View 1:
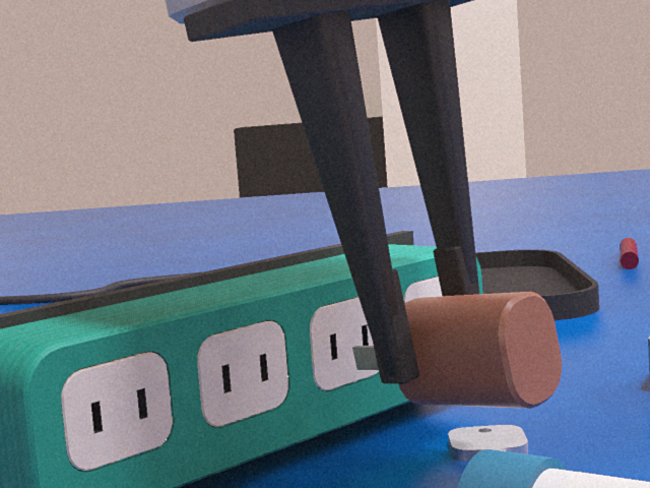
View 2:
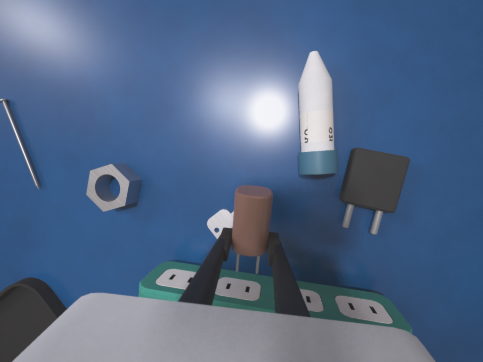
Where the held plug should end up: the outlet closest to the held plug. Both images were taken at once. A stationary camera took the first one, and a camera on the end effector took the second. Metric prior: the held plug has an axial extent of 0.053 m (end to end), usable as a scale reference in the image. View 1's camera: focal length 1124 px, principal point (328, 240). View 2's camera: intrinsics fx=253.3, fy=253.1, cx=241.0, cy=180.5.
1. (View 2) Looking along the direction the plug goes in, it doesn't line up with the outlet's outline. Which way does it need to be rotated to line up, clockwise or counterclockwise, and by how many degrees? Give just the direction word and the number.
clockwise 4.6

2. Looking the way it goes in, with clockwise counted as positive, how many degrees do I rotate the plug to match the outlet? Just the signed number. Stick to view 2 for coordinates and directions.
+4.6

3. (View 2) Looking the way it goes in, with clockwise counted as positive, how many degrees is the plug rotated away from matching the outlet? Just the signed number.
-4.6

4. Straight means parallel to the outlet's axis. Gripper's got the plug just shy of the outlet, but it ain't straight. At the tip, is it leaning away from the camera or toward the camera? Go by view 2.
Away

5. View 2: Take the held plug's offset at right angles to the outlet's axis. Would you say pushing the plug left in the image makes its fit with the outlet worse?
No

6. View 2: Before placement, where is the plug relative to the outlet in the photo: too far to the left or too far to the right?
It's too far to the right.
